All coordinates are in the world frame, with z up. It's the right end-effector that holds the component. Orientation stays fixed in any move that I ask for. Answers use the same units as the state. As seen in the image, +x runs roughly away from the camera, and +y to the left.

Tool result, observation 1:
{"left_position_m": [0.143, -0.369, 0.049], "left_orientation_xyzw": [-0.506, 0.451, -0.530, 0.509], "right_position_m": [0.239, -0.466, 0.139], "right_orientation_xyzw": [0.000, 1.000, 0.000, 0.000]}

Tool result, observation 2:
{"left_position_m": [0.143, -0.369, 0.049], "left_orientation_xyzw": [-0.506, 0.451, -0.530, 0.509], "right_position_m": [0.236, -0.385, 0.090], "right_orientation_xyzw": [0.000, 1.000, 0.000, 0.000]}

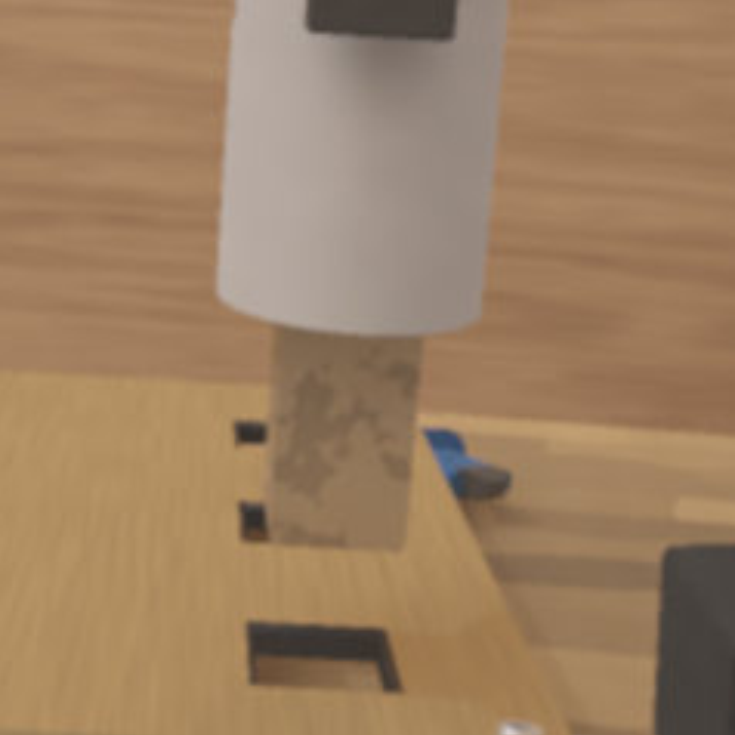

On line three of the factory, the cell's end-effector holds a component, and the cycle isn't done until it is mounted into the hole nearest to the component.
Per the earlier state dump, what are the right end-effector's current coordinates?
[0.236, -0.385, 0.090]

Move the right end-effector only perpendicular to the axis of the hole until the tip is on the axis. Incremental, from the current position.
[0.000, 0.000, 0.000]

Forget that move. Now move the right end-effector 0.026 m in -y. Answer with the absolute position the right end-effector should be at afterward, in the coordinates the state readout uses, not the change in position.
[0.236, -0.411, 0.090]
